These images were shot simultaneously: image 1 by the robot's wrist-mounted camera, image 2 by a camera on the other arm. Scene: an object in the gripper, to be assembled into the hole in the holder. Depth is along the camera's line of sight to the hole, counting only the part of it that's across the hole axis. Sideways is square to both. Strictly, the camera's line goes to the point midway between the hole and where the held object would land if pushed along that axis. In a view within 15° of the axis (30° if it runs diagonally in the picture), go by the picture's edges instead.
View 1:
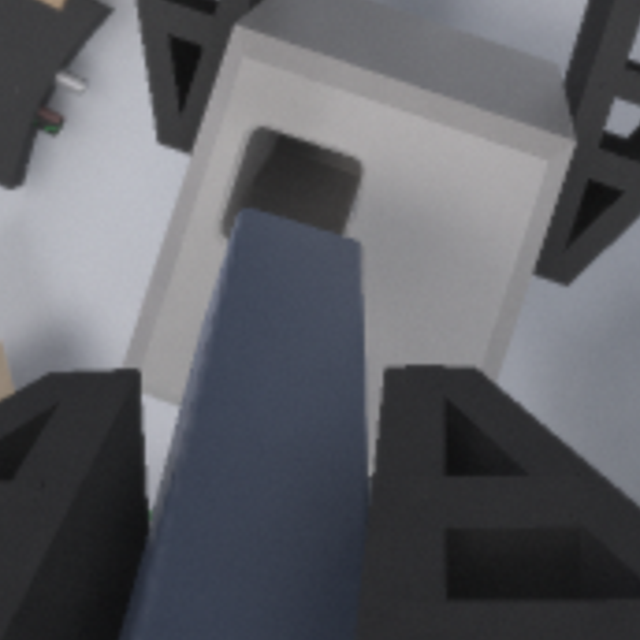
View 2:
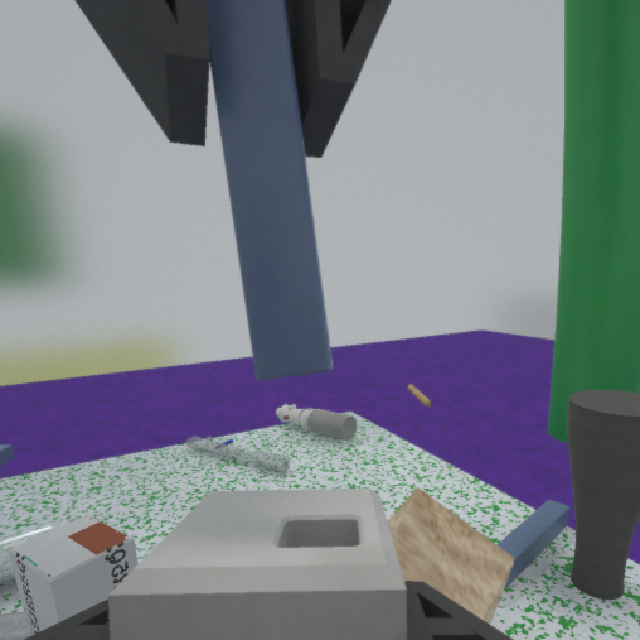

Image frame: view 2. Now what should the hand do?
Tilt the object's back end 6.5° right, pivoting on its tip. Shift the object 2.8 mm right and 1.1 mm farther from the camera. Then push it straight in.
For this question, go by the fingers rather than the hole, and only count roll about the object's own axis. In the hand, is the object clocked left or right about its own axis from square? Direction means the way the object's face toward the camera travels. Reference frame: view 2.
Left
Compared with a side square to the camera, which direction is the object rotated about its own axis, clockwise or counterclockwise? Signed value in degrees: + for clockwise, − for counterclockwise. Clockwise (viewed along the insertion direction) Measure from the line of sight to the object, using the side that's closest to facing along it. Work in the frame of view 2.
+5.5
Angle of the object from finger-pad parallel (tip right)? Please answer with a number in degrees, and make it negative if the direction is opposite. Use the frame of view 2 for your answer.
+4.4
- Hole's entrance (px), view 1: (290, 201)
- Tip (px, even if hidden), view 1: (283, 284)
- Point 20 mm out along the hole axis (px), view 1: (250, 277)
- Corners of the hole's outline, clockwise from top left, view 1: (252, 124), (366, 163), (328, 278), (215, 238)
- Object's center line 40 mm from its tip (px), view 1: (241, 605)
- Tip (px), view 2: (297, 374)
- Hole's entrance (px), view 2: (320, 529)
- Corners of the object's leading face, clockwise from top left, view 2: (258, 380), (269, 376), (330, 368), (329, 371)
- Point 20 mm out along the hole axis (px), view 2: (317, 391)
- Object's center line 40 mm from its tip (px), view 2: (255, 71)
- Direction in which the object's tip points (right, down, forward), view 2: [0.13, 0.99, 0.08]
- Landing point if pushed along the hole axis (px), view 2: (300, 533)
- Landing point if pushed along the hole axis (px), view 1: (322, 197)
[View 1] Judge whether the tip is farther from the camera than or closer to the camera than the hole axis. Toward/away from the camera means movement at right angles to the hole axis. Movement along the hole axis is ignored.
Closer
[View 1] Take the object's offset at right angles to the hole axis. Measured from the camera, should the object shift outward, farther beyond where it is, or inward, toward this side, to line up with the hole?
Outward
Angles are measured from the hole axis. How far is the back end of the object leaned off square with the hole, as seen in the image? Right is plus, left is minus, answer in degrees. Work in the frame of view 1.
6.2°
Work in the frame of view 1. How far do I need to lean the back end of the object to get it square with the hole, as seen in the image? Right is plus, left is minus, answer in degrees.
-6.2°
